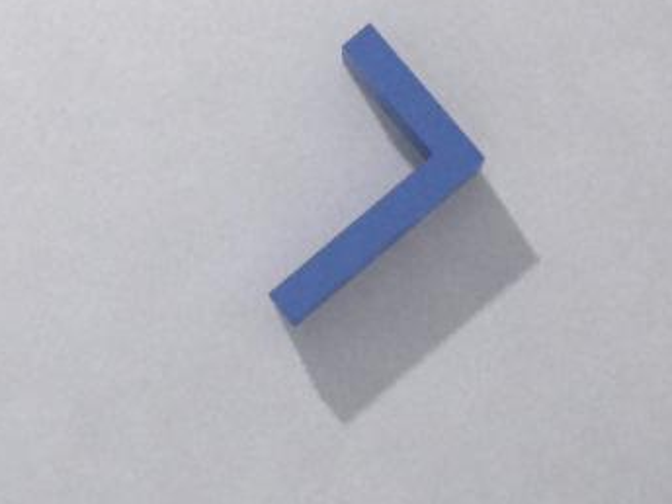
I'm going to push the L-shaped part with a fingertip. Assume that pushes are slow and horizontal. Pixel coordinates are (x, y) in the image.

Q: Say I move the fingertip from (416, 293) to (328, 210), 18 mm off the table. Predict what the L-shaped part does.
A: It slides, and turns clockwise by about 30° (seen from above).
